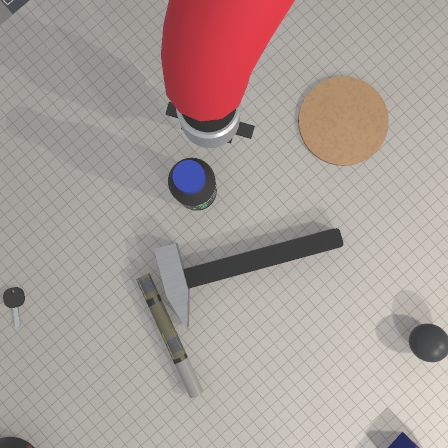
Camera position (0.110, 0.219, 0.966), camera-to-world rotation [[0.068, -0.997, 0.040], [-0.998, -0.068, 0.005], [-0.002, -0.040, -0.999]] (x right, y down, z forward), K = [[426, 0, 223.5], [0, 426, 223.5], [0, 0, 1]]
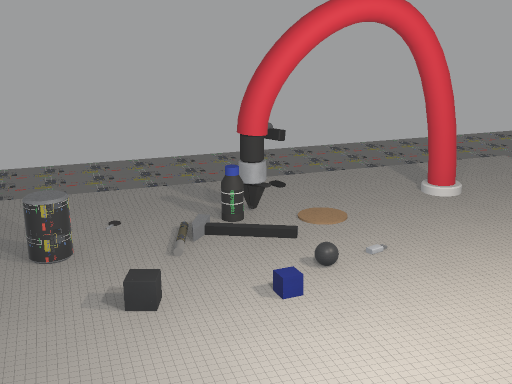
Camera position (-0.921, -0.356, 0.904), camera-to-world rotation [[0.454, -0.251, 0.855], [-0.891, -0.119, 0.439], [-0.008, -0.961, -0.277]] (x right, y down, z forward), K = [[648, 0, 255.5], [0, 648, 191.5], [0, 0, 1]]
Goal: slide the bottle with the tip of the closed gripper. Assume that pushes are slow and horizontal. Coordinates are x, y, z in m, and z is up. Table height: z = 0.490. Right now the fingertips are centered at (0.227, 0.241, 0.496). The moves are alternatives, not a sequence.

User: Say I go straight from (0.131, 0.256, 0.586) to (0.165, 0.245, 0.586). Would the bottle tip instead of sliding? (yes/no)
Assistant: yes

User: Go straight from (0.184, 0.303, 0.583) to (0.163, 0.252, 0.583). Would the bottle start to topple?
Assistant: Yes

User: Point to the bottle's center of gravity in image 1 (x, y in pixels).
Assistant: (193, 185)

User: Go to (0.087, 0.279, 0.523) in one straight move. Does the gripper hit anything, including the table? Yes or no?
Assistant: Yes
